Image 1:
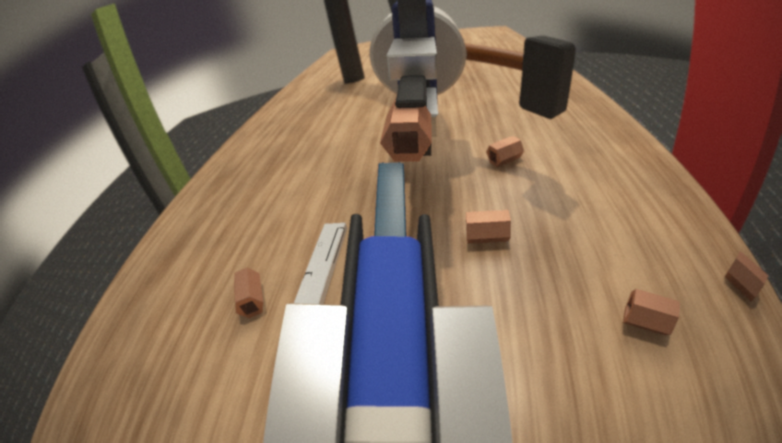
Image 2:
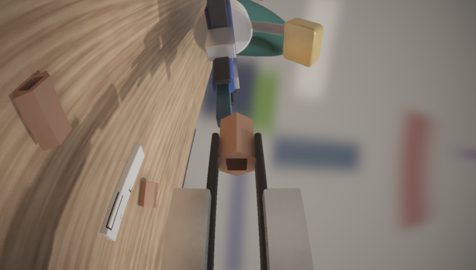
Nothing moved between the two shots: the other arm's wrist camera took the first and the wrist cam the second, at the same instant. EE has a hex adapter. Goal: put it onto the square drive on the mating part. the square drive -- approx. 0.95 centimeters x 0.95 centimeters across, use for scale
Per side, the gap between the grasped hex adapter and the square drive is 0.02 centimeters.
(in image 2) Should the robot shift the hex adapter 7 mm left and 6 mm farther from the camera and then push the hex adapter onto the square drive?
Not yet. Tilt the hex adapter's tail end 3° right and 5° farther from the camera, pivoting on its leading end. Roll it 6° counterclockwise, as seen from its tail end. Then make that move, and push it straight on.
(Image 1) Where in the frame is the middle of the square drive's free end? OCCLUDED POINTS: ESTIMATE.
[390, 170]
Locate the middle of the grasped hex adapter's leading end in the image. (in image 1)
[405, 142]
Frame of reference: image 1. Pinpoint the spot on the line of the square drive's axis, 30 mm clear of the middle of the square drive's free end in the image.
[391, 130]
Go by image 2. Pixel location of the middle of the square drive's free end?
[224, 123]
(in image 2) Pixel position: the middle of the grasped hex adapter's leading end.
[236, 125]
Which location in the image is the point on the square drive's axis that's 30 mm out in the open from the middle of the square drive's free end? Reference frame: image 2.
[226, 165]
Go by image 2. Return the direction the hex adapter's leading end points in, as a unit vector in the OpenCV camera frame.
[-0.01, -0.71, 0.70]
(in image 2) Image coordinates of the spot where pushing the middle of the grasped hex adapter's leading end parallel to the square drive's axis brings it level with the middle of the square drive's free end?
[235, 116]
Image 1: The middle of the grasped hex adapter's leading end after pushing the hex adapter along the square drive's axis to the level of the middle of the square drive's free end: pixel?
[406, 153]
